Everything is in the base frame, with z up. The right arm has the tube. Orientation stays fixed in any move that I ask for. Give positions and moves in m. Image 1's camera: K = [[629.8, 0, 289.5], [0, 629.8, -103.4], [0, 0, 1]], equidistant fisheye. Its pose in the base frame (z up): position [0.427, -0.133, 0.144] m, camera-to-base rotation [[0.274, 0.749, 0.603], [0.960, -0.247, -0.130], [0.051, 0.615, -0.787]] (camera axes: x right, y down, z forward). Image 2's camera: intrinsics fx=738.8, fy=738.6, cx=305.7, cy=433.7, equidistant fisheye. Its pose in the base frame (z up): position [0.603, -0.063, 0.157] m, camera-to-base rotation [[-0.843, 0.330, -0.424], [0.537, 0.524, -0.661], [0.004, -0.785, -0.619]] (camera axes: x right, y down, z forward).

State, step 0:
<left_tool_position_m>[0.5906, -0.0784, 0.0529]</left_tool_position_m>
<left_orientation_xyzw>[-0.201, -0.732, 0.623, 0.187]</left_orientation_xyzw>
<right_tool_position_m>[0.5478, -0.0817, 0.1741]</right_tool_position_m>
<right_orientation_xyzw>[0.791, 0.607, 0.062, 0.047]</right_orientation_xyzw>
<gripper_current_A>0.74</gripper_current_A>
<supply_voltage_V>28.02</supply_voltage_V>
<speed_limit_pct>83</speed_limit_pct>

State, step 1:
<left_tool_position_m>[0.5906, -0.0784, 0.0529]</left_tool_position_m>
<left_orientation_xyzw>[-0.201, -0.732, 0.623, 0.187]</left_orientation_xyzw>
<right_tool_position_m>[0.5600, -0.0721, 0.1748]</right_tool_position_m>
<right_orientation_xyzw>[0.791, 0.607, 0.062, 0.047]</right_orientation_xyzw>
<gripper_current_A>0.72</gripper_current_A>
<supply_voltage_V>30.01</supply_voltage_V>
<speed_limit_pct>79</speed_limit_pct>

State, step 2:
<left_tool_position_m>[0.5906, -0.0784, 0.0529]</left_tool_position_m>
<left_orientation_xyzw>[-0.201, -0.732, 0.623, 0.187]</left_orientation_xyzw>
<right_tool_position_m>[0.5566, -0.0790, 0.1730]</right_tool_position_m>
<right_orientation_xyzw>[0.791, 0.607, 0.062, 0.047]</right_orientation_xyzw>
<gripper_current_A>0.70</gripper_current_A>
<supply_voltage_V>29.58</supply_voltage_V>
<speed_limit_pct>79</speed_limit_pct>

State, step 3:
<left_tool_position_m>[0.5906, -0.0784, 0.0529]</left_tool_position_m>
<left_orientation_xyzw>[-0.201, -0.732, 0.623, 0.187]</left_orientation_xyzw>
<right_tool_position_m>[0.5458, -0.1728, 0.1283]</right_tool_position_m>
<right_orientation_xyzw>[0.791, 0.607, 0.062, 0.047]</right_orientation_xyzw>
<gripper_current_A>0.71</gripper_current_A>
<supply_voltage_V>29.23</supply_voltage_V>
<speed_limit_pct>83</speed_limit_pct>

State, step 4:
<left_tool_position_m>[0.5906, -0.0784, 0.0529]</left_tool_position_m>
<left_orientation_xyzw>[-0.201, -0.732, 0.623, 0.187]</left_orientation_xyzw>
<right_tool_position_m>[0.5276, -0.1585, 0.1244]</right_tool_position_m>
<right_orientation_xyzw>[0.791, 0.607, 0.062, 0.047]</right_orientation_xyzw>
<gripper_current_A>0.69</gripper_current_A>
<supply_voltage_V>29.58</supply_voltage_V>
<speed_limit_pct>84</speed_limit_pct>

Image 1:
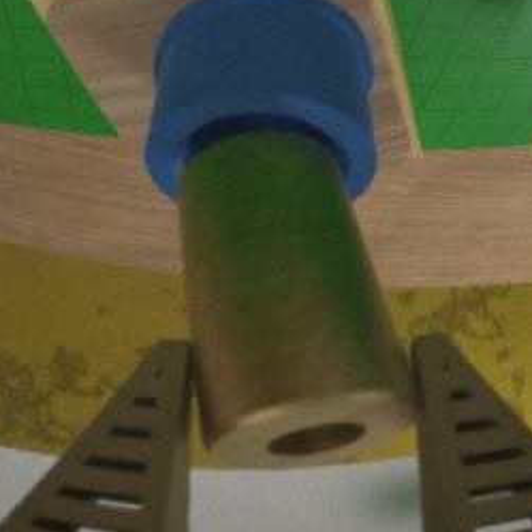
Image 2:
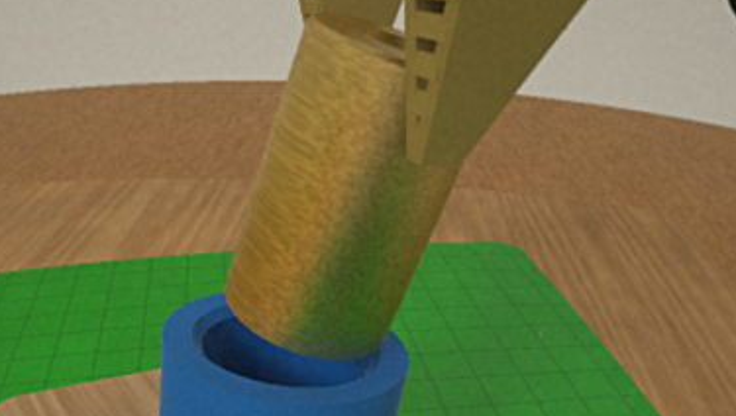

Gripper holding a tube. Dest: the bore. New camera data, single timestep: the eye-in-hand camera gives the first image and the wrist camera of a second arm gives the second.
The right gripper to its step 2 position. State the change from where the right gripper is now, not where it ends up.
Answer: [0.0290, 0.0795, 0.0486]

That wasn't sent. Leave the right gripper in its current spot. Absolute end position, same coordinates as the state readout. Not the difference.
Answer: [0.5276, -0.1585, 0.1244]
